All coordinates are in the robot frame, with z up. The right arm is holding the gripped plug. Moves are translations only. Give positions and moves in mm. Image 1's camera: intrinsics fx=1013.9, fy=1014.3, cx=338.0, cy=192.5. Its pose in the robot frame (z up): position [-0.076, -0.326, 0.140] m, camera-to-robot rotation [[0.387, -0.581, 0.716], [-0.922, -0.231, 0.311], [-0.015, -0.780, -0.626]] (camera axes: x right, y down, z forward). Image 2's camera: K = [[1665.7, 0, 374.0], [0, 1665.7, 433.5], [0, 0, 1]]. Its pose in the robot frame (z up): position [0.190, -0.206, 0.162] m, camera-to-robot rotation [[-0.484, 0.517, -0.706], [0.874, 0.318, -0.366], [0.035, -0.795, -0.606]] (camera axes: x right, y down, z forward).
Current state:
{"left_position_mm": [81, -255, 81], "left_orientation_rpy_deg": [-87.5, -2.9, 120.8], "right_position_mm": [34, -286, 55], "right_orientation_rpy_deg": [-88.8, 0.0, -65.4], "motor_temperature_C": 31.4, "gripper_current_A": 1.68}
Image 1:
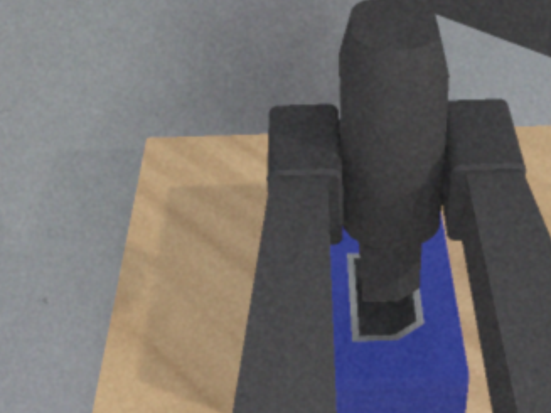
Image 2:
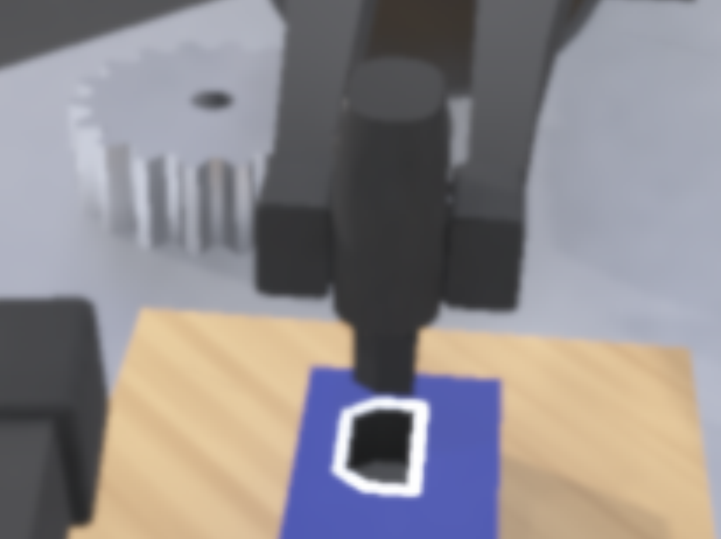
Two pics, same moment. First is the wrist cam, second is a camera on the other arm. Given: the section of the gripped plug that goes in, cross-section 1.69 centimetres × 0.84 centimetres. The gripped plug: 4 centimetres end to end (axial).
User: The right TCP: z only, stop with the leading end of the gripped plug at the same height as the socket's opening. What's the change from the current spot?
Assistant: [0, 0, -11]

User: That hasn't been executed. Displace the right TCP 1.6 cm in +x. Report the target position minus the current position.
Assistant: [16, 0, 0]
